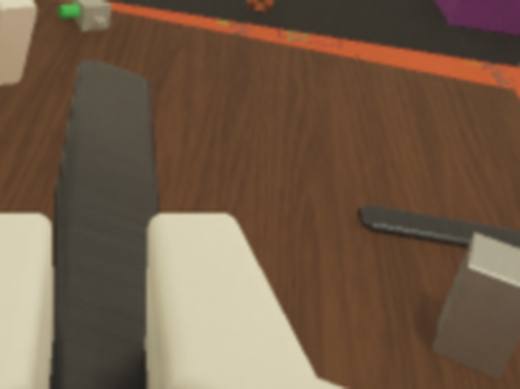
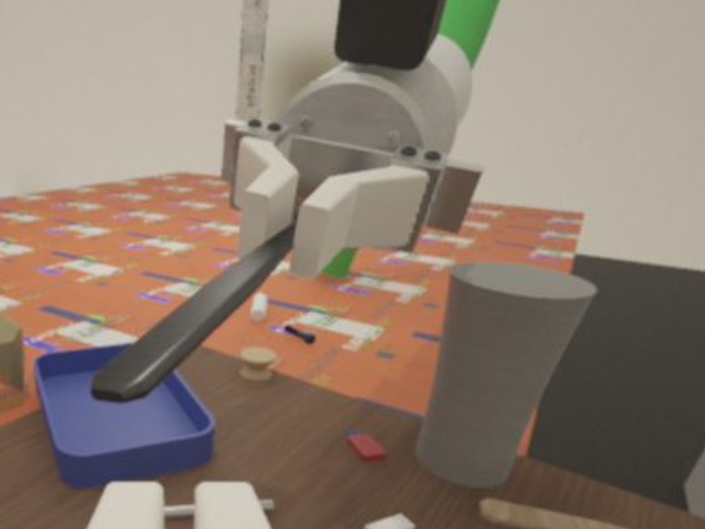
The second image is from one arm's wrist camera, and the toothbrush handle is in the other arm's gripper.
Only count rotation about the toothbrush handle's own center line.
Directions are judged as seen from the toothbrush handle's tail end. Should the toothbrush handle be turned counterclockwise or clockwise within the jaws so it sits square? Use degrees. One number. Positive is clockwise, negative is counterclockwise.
-19
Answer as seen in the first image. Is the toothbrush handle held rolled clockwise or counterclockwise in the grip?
Clockwise
